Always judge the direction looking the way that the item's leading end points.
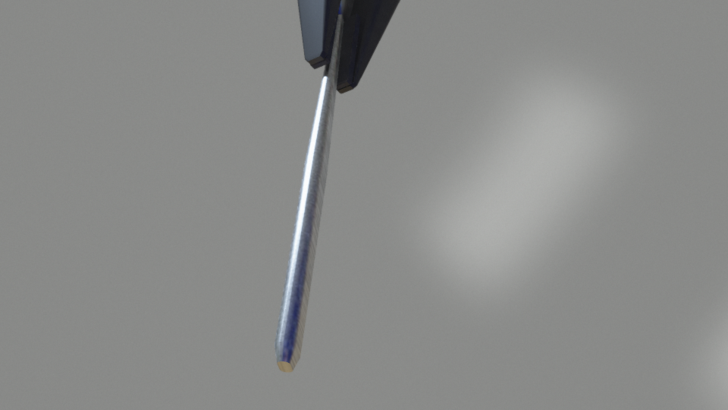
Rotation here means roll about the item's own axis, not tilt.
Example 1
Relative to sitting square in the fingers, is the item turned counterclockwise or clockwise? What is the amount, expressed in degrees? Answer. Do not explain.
29.8° counterclockwise
